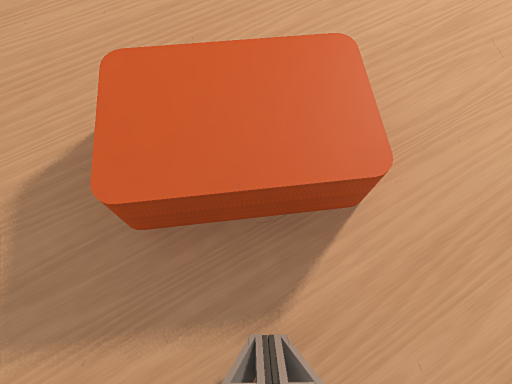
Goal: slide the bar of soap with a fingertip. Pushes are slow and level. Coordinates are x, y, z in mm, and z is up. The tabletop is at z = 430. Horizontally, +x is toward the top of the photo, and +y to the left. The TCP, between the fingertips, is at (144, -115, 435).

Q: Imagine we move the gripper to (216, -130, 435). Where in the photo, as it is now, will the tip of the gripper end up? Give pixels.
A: (305, 150)

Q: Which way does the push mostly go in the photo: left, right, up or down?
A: up

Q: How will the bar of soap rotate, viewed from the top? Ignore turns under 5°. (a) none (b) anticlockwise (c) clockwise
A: b
